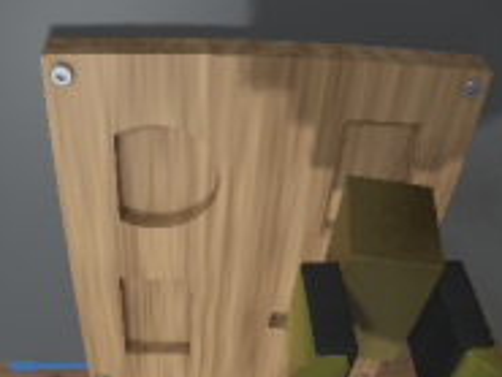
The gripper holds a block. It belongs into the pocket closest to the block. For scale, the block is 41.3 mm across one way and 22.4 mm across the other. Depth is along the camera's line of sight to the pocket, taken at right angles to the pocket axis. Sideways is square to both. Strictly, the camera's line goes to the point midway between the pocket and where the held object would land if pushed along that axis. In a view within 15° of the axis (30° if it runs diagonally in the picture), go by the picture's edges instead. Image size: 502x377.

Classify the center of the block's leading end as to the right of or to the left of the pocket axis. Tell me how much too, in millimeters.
left, 5.0 mm

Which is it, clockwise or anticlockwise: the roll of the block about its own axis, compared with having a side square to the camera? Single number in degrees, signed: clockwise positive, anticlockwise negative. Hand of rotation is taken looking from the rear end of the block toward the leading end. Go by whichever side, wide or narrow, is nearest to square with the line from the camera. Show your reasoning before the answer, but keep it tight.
Across its leading end, its midline runs from [334, 229] to [408, 239]
Square to the camera, that would run from [333, 236] to [410, 232]
So it's rolled about 16° clockwise
So: 16

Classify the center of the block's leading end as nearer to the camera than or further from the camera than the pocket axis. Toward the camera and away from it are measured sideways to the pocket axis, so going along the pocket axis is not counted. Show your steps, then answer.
Leading end at [371, 234], pocket at [372, 184]
Gap along the axis ≈ 25.8 mm
Pushed straight in, it lands at [352, 175]
Its miss has a component of 14.5 px nearer to the camera
Scale that way ≈ 2.42 px/mm
Offset = 14.5 / 2.42 = 6.0 mm
So: nearer
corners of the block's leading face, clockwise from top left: [348, 175], [429, 186], [389, 283], [320, 275]
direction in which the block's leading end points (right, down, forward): [0.19, -0.70, 0.69]
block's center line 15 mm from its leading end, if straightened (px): [384, 275]
